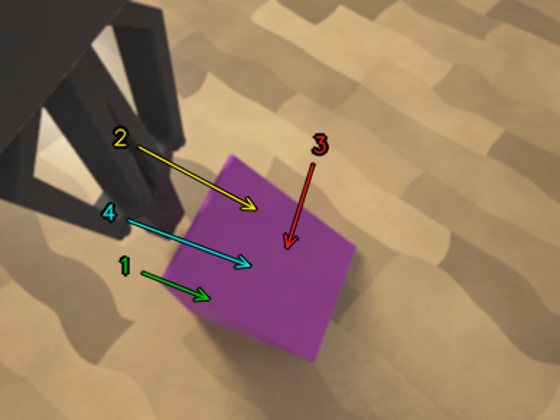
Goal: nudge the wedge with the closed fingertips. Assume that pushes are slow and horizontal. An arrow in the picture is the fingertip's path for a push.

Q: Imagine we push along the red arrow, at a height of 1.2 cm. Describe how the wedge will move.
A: It slides, and turns clockwise by about 10° (seen from above).
